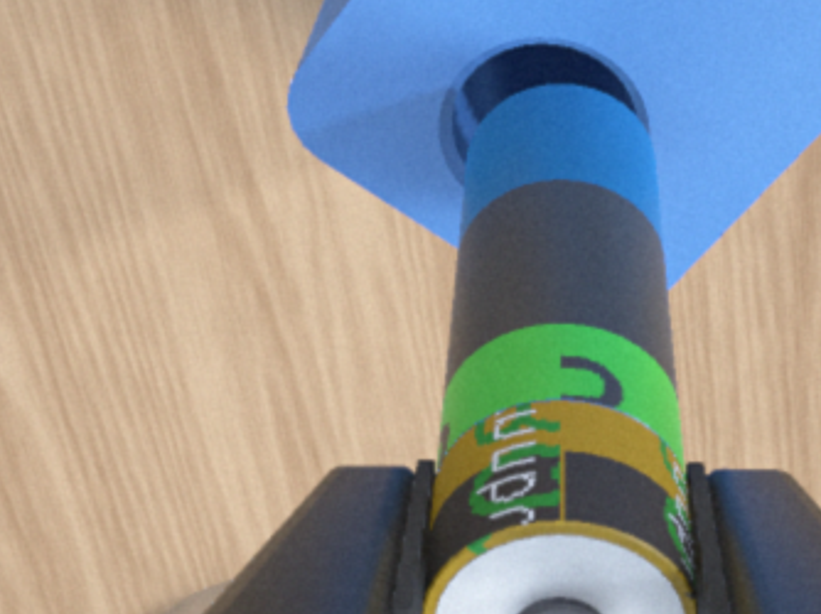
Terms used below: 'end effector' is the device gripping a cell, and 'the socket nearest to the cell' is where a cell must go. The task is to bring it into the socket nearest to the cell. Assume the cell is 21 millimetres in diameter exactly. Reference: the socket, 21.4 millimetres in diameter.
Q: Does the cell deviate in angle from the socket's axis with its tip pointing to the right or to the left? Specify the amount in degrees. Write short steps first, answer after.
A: Tip at (561, 167)
50 mm back along its center line: (560, 458)
If it were straight, that would be at (533, 458)
The difference has a component of 26.4 px to the right
At about 11.7 px/mm, that's 26.4 / 11.7 = 2.3 mm
Its rear end leans asin(2.3 / 50) = 3° that way, so its tip points to the left
=> Left, 3°
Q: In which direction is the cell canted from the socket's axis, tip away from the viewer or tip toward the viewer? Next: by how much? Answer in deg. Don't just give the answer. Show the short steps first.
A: Tip at (561, 167)
50 mm back along its center line: (560, 458)
If it were straight, that would be at (533, 458)
The difference has a component of 2.0 px toward the viewer
At about 9.06 px/mm, that's 2.0 / 9.06 = 0.2 mm
Its rear end leans asin(0.2 / 50) = 0° that way
=> 0°
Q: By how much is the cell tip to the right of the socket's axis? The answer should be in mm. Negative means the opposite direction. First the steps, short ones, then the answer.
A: Tip at (561, 167), socket at (543, 133)
Gap along the axis ≈ 6.9 mm
Pushed straight in, it lands at (563, 137)
Its miss has a component of 20.4 px to the right
Scale that way ≈ 8.76 px/mm
Offset = 20.4 / 8.76 = 2.3 mm
=> 2.3
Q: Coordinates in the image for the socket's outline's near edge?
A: (552, 49)
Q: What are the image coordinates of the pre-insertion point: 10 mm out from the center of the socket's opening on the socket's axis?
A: (538, 177)
